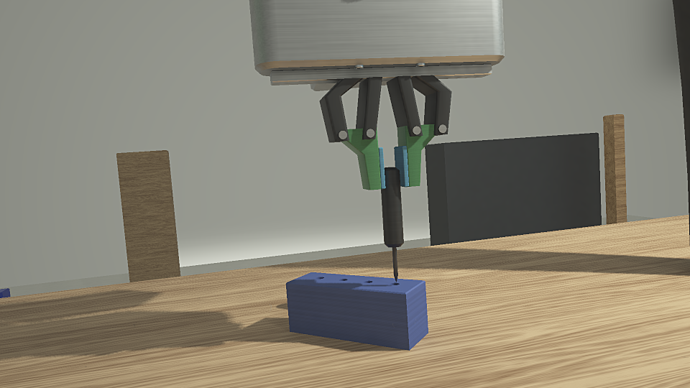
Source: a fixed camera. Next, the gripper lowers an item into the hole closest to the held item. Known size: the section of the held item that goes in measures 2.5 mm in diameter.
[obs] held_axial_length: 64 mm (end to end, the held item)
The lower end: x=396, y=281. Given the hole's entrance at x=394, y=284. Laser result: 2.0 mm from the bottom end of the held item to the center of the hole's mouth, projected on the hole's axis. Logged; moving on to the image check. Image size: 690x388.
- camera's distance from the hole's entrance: 28.3 cm
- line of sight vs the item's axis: 81 degrees
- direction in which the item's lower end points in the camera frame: [0.06, 1.00, -0.03]
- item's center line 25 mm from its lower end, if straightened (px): x=393, y=237
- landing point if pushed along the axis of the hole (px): x=396, y=285
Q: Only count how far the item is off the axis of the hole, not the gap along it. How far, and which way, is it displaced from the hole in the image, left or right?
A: 1.0 mm right
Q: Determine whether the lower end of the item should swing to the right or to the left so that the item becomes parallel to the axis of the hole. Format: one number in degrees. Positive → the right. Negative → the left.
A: 0
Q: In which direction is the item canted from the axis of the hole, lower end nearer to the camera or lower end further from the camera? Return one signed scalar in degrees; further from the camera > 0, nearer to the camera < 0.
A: -6
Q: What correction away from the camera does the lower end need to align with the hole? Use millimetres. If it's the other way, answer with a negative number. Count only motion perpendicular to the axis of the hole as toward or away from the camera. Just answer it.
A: 3.1
